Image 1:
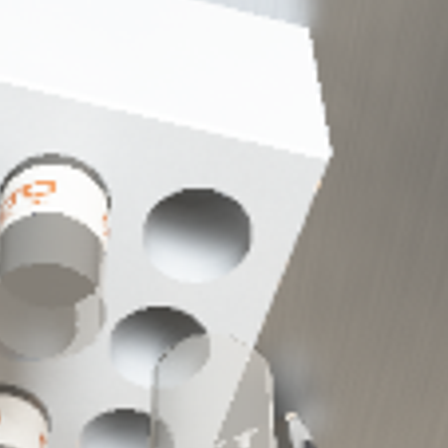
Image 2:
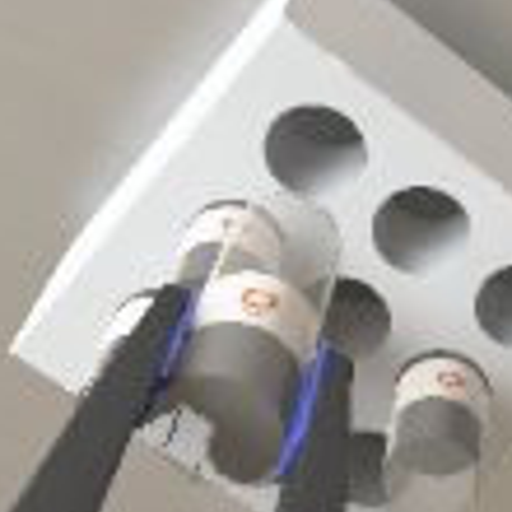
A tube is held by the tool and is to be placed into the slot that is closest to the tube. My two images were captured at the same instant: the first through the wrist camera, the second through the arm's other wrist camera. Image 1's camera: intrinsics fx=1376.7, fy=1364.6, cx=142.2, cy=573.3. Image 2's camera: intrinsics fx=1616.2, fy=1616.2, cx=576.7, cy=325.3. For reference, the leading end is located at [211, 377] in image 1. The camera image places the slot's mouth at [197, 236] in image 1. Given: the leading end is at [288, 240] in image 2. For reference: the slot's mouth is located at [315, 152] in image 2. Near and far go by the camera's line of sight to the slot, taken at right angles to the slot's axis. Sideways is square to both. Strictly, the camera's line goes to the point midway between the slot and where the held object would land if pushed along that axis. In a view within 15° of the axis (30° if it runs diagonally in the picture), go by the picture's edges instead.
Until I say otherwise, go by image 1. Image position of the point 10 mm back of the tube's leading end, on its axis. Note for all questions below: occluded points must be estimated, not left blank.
[211, 429]
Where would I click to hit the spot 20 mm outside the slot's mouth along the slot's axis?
[201, 323]
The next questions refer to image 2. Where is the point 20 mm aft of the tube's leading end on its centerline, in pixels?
[259, 317]
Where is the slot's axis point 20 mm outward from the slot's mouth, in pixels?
[295, 210]
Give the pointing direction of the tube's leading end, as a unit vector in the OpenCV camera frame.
[0.02, -0.51, 0.86]
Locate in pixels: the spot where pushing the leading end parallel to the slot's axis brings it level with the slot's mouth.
[319, 148]
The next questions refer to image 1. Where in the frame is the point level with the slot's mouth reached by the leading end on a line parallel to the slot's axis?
[203, 238]
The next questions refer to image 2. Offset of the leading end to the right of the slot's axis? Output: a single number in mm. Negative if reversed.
0.3
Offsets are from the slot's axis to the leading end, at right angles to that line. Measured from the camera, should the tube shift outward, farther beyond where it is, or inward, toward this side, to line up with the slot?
Outward
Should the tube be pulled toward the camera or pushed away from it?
pushed
